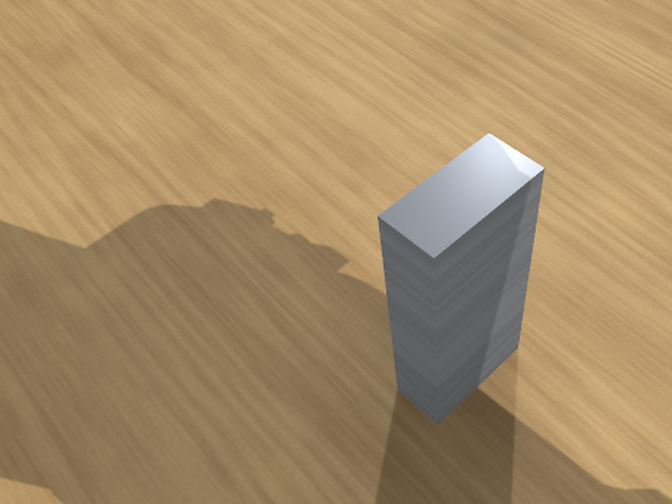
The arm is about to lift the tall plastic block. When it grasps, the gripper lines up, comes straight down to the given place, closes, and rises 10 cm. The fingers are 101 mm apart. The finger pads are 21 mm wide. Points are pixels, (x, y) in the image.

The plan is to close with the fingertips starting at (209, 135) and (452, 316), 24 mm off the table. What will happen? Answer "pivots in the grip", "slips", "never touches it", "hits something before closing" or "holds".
hits something before closing
